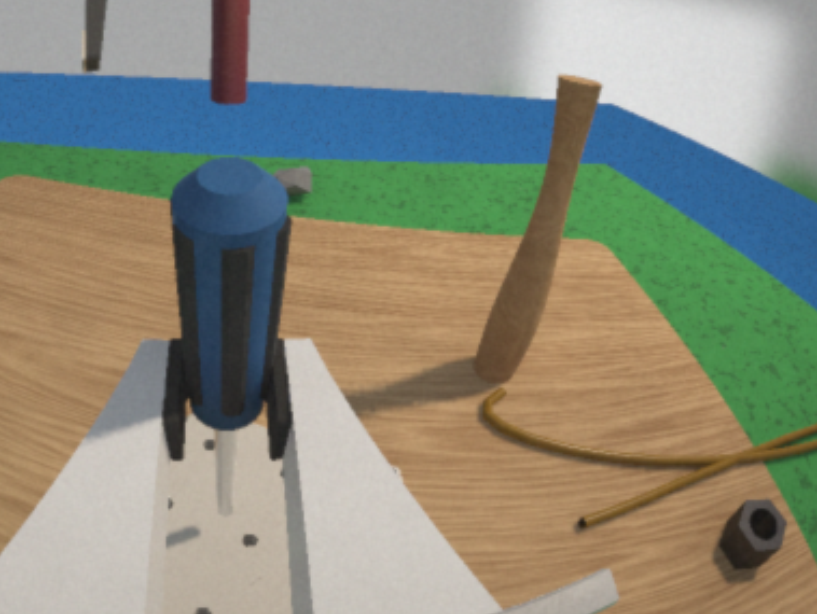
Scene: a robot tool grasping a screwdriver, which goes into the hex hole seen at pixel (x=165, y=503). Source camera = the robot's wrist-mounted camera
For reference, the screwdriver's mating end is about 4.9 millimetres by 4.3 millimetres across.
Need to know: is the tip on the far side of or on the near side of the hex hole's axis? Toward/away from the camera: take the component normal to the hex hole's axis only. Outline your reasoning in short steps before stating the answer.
Tip at (224, 510), hex hole at (165, 503)
Gap along the axis ≈ 12.4 mm
Pushed straight in, it lands at (223, 527)
Its miss has a component of 22.5 px to the near side
Scale that way ≈ 2.53 px/mm
Offset = 22.5 / 2.53 = 8.9 mm
Answer: Near side
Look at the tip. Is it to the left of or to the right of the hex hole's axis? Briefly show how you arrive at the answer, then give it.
Tip at (224, 510), hex hole at (165, 503)
Gap along the axis ≈ 12.4 mm
Pushed straight in, it lands at (223, 527)
Its miss has a component of 57.7 px right
Scale that way ≈ 3.22 px/mm
Offset = 57.7 / 3.22 = 17.9 mm
Answer: Right
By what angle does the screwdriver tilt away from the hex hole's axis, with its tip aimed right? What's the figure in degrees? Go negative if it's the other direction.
+3
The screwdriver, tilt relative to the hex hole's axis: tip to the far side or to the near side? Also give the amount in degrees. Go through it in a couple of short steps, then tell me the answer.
If it were straight, the screwdriver would be seen about 29° from end-on
It's seen about 16° from end-on
Its rear end leans 29 - 16 = 13° to the near side, so its tip points to the far side
Answer: Far side, 13°
